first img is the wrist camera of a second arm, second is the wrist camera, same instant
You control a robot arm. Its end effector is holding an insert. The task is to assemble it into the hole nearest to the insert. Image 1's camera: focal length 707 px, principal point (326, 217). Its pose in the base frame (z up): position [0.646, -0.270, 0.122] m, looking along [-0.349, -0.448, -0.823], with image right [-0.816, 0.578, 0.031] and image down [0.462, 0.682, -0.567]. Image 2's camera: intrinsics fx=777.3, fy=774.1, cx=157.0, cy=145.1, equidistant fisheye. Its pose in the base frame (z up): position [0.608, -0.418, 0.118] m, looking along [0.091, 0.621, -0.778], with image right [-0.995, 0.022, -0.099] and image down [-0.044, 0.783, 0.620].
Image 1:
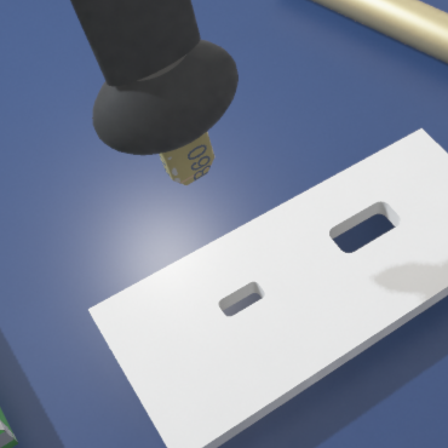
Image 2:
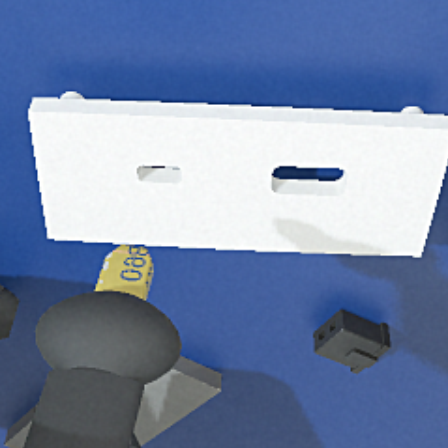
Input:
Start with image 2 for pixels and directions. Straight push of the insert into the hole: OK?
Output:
No. Swing the insert's tail end 5° to the right, pivoting on its tip. Move the insert 2.2 mm to the right and 8.0 mm further from the camera. Then push it straight in.
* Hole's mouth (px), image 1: (241, 298)
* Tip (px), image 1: (194, 175)
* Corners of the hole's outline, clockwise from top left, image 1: (215, 302), (255, 279), (267, 295), (227, 319)
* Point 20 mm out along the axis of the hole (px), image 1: (232, 237)
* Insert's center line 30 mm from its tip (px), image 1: (141, 23)
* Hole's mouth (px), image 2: (159, 174)
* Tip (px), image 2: (133, 249)
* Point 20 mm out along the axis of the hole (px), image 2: (147, 253)
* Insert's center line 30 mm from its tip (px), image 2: (85, 416)
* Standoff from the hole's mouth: 27.2 mm
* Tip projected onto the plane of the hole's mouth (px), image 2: (152, 138)
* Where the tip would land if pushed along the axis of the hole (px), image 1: (212, 268)
